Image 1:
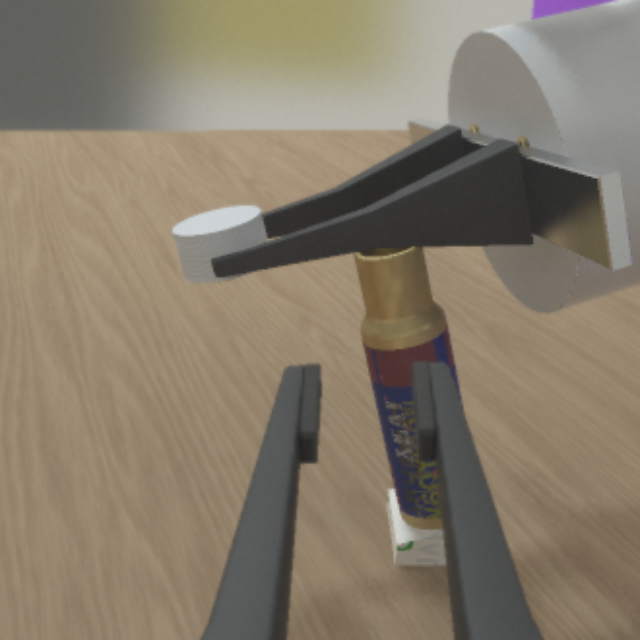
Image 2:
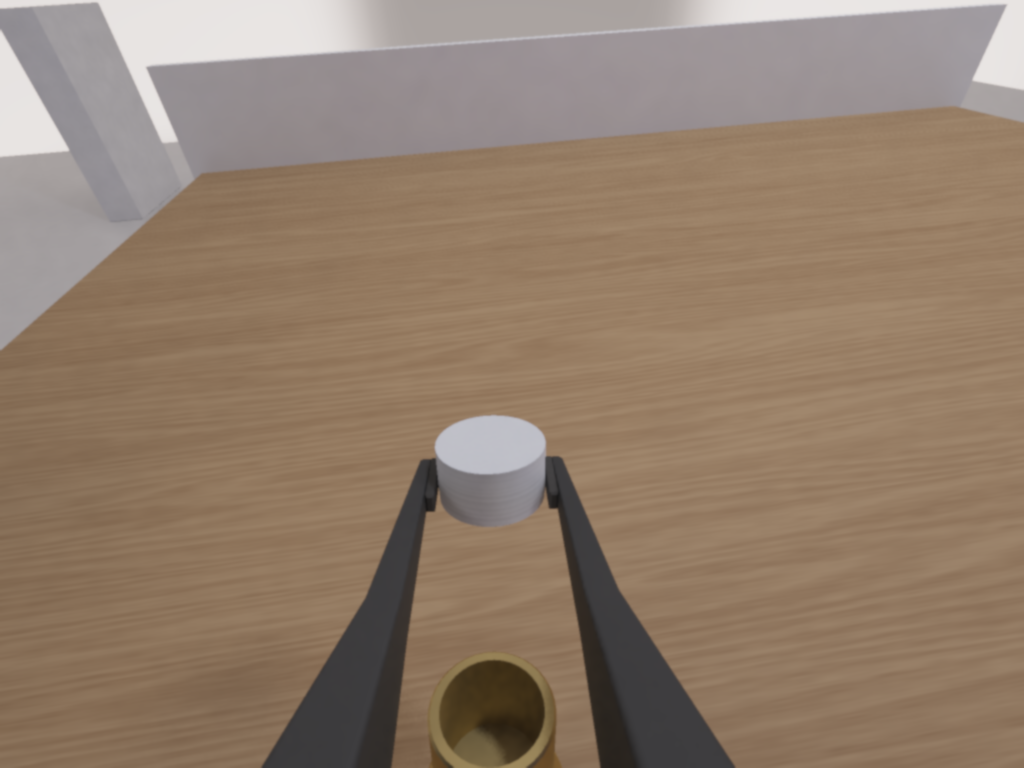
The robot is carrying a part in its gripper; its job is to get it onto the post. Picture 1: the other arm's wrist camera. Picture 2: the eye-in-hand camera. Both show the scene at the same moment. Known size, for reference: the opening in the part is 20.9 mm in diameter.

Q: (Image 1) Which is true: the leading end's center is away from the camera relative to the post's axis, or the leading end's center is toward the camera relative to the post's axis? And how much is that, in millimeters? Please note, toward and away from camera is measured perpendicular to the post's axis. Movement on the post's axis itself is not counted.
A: Toward, 7 mm
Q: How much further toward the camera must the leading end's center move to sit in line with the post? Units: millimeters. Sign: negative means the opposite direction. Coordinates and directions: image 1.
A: -7
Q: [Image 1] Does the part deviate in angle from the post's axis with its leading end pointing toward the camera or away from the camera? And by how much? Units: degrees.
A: Away, 1 degree
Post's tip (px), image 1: (387, 247)
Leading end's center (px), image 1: (228, 266)
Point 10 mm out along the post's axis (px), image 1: (380, 213)
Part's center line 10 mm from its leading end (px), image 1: (219, 231)
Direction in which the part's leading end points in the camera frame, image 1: [0.18, 0.94, 0.29]
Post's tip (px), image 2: (492, 708)
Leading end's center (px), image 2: (492, 492)
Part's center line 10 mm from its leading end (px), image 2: (491, 455)
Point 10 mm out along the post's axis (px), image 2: (490, 664)
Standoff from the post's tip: 7 mm
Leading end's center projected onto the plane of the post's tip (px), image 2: (493, 516)
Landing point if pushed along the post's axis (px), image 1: (234, 289)
